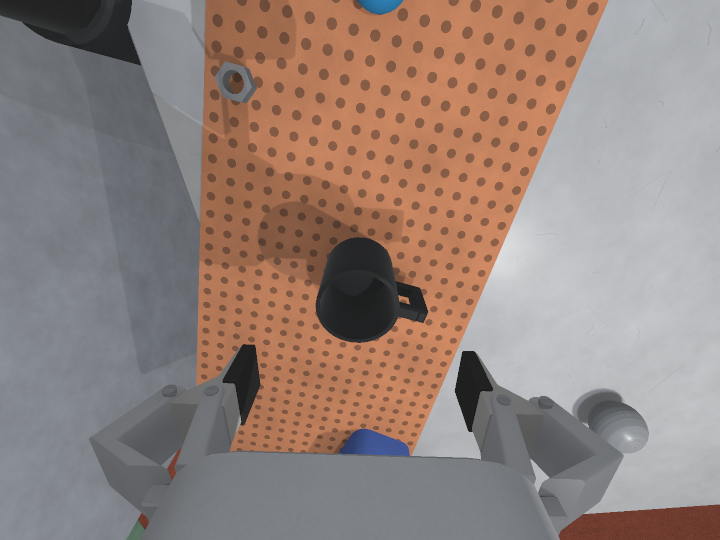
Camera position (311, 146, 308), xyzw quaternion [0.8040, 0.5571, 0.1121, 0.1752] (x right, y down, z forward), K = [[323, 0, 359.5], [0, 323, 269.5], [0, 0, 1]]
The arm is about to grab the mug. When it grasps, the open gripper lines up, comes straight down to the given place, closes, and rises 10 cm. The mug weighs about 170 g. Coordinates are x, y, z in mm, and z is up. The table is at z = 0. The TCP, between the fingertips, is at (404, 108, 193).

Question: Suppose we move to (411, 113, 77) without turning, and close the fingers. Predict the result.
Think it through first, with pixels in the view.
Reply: Open fingertips: (314, 270) and (428, 274)
Their height above the table: 77 mm
Way in: clear.
The fingers overlap it by 4 mm from their tips.
They meet a corner or a slope.
That's too steep for friction to hold.
Answer: It slips out as the fingers close.

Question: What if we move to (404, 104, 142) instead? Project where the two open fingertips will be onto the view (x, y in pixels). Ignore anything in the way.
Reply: (277, 309) and (428, 314)

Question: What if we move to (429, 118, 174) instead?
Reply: (309, 371) and (479, 377)

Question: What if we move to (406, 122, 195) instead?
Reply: (288, 365) and (493, 371)

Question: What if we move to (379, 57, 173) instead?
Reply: (158, 330) and (337, 335)

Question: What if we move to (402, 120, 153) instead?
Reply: (298, 308) and (459, 313)

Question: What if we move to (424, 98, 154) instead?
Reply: (279, 351) and (432, 356)

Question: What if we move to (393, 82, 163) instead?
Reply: (224, 325) and (392, 330)

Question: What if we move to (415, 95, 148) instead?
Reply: (270, 334) and (420, 338)
